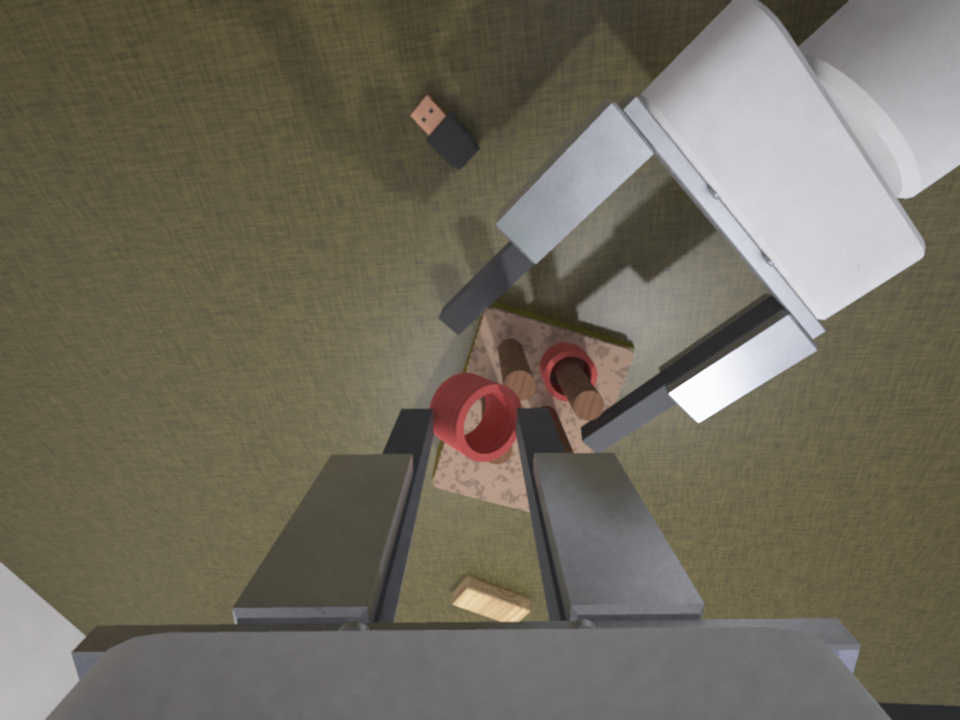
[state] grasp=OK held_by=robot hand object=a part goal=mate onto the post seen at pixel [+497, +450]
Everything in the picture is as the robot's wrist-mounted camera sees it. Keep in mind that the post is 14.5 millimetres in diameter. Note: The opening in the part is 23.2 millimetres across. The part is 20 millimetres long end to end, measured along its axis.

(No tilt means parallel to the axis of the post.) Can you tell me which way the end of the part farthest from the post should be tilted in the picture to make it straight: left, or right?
Left

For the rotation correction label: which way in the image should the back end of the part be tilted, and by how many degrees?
Left, 33.5°

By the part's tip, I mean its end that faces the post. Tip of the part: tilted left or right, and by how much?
Left by 33.5°

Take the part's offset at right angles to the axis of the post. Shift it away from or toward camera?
Away

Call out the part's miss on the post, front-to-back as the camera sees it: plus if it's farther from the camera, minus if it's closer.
-32.2 mm

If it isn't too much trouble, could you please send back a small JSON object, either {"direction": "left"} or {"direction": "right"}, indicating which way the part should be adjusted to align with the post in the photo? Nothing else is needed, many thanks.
{"direction": "right"}

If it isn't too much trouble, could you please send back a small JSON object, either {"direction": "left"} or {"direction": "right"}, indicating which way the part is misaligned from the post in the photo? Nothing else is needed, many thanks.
{"direction": "left"}
